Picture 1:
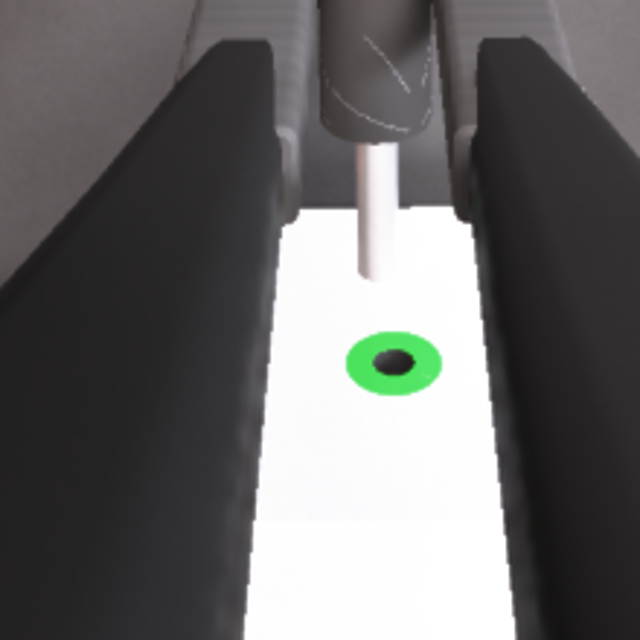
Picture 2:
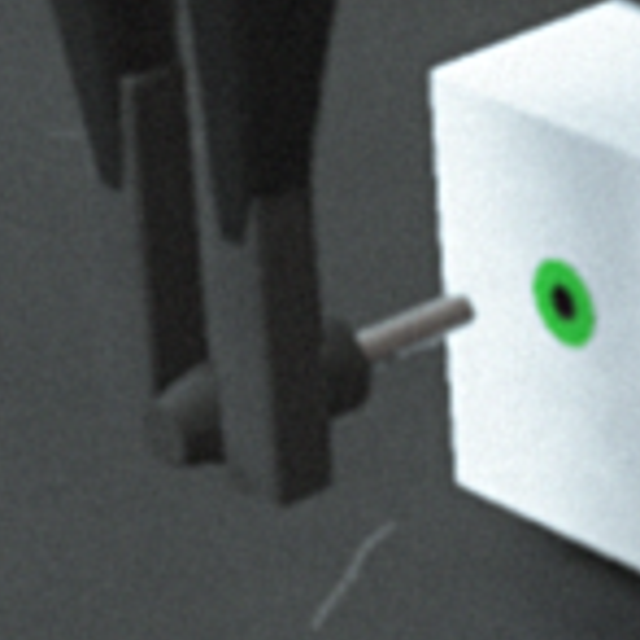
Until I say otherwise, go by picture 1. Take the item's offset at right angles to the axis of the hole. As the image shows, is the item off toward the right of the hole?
No
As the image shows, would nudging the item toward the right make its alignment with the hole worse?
No
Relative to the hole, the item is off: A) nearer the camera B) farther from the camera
A
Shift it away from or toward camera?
Away
